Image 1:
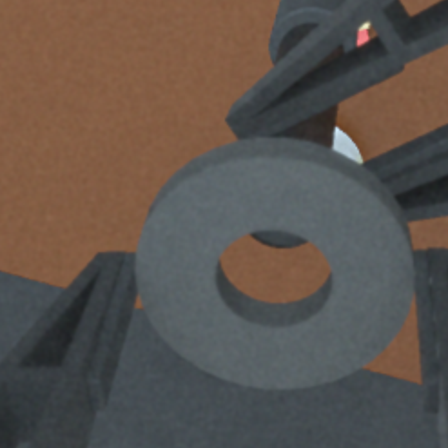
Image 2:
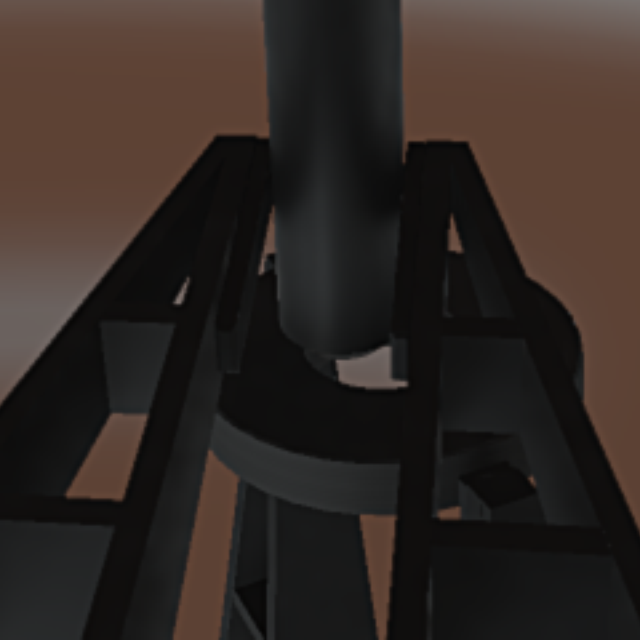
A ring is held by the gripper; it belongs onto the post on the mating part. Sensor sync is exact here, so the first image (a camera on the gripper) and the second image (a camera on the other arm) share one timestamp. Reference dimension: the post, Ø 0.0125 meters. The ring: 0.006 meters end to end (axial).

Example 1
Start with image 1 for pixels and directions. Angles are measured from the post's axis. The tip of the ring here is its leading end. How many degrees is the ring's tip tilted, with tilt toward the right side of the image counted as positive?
-2.4°
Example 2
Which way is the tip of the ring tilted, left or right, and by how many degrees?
Left, 2.4 degrees
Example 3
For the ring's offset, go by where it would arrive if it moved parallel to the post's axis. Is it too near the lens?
No
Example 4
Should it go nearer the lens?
Yes
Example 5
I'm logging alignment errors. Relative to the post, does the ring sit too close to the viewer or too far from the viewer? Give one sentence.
It sits too far from the viewer.
